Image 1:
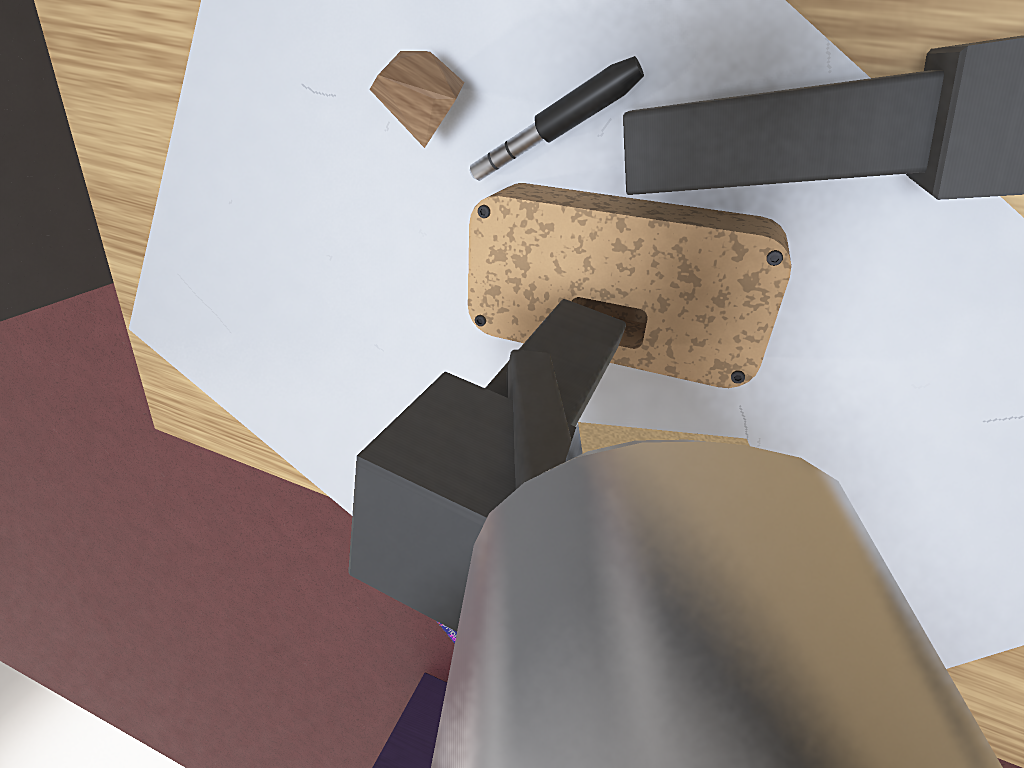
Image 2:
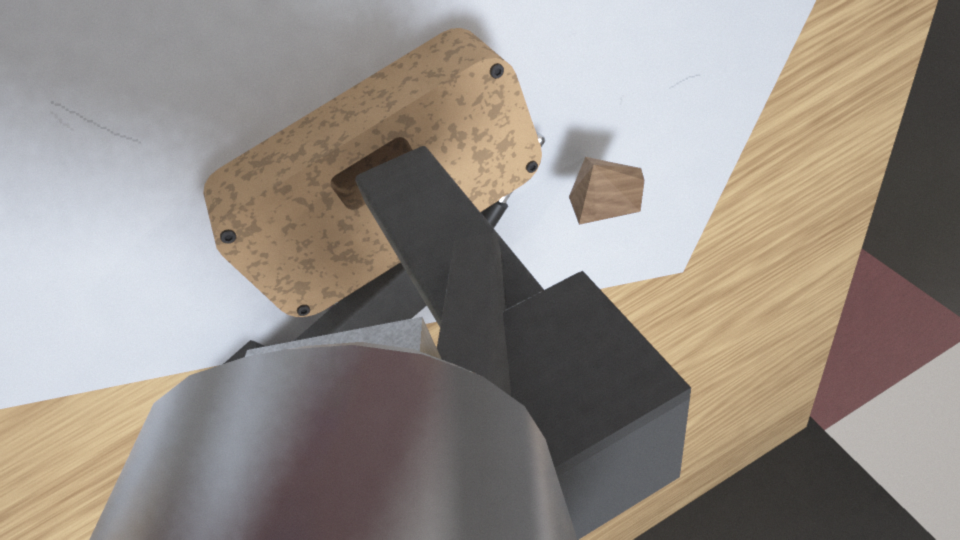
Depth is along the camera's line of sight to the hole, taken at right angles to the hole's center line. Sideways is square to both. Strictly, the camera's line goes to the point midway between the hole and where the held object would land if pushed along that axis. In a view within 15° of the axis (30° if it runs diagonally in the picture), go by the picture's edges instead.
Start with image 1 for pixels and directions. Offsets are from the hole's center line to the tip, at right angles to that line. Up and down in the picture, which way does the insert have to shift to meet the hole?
Down
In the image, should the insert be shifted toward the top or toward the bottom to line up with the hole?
Toward the bottom
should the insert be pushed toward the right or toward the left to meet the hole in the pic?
toward the right
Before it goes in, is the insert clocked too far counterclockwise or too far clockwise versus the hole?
clockwise
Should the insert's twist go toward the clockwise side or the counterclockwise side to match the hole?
counterclockwise
